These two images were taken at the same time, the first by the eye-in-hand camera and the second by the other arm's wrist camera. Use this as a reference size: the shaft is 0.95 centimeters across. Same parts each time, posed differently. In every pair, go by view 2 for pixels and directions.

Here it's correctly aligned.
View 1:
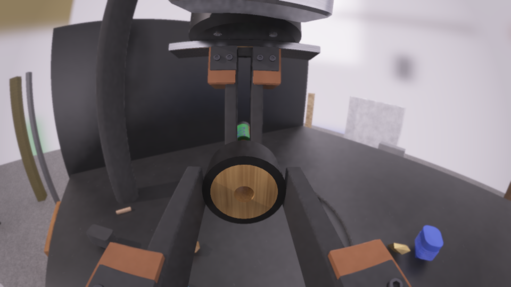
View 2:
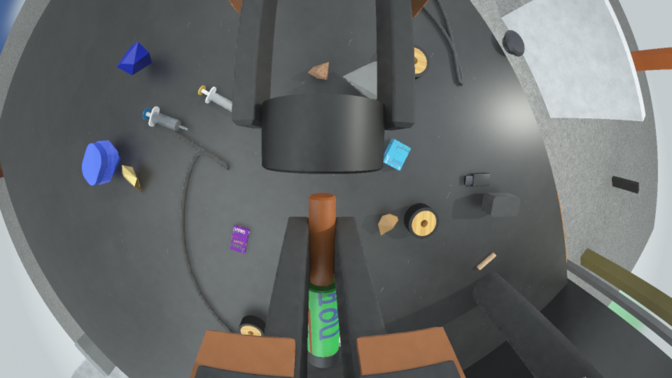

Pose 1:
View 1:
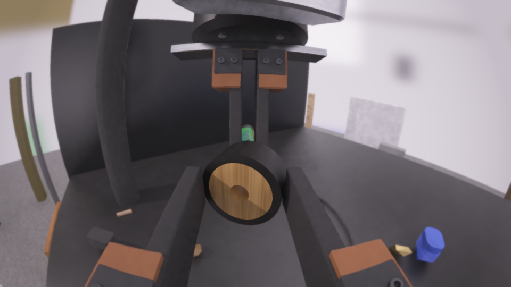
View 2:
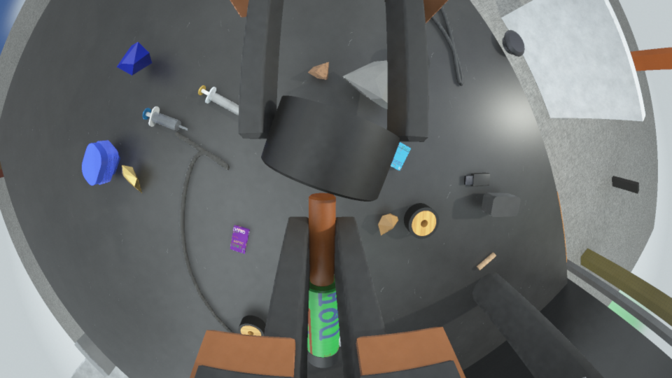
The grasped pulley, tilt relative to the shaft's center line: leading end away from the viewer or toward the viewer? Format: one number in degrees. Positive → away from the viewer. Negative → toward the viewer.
+1
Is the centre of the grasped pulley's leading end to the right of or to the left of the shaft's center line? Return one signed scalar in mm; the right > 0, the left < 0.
-1.0

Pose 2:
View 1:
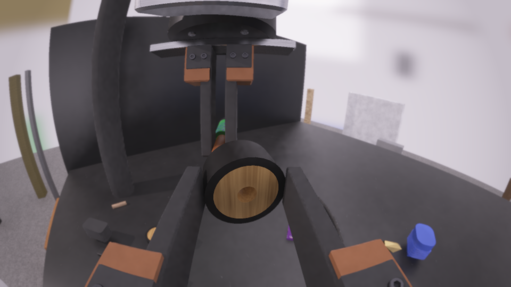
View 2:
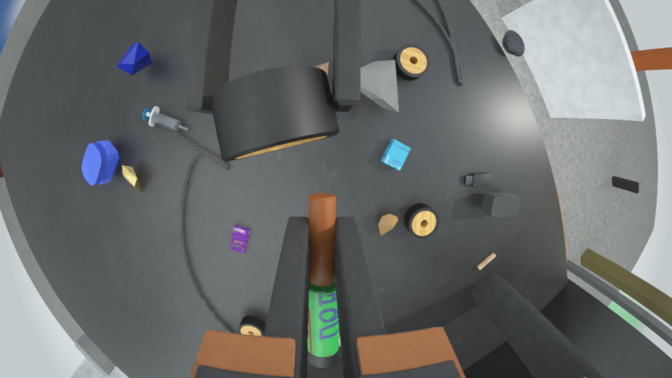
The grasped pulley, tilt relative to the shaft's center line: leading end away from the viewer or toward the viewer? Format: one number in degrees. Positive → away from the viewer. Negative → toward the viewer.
-2
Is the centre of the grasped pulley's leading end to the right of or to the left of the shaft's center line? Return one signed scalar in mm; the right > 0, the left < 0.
-14.1

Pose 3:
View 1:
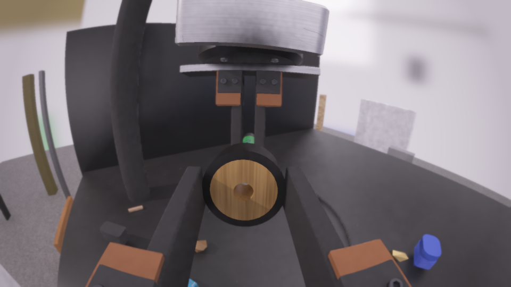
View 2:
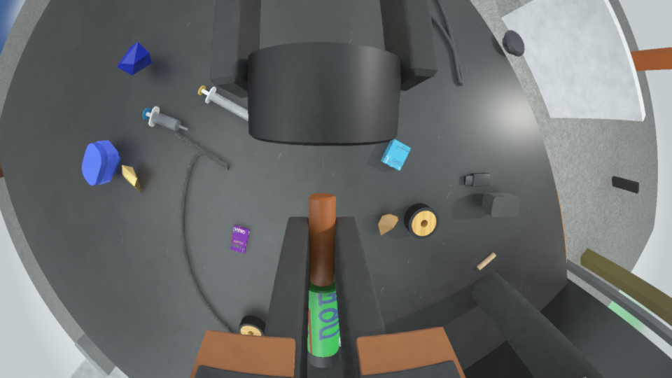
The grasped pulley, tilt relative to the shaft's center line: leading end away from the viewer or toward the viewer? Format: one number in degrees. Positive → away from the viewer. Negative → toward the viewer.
+10
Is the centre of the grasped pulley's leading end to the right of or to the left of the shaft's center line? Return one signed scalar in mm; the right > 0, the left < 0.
-0.1

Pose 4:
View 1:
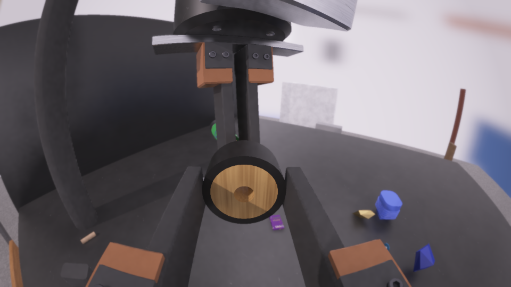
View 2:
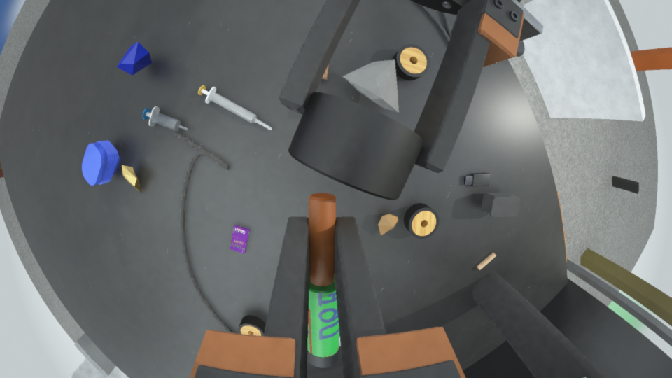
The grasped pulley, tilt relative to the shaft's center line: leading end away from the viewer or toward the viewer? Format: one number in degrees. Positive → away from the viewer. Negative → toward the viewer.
+1
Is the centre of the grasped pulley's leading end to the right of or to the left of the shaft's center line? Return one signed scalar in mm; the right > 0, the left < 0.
+7.2

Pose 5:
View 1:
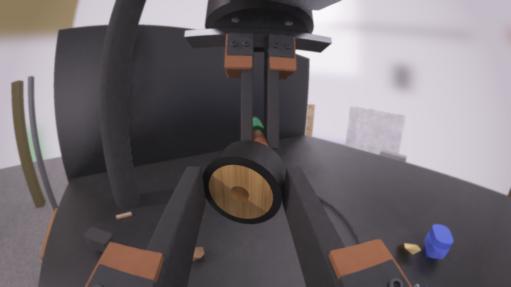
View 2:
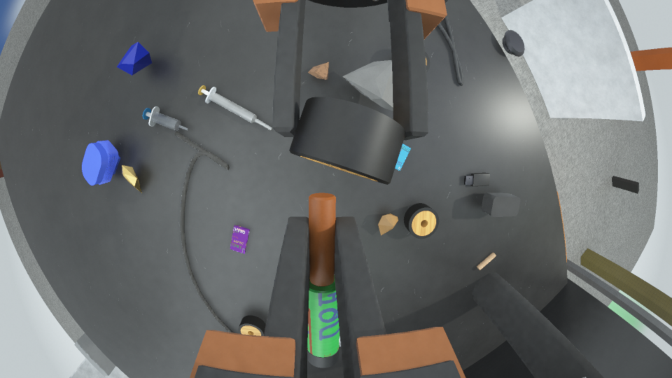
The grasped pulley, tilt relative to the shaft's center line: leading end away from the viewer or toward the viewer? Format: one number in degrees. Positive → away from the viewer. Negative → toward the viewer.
-7
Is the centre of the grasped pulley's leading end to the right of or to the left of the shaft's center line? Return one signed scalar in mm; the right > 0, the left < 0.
+6.0
